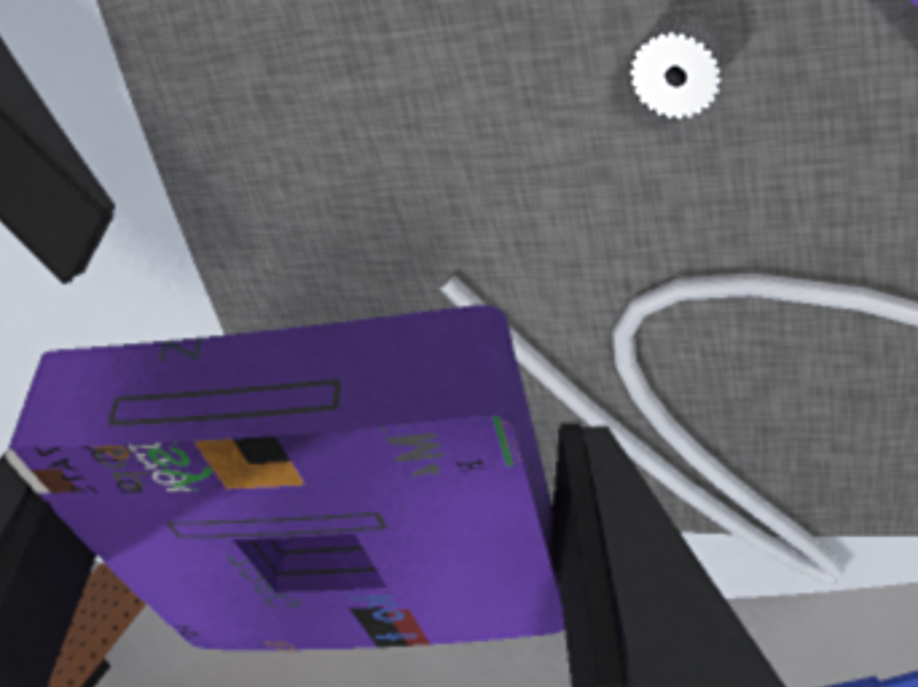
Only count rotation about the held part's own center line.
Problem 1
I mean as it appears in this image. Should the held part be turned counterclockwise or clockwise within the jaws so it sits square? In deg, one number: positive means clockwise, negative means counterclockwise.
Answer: 11.4
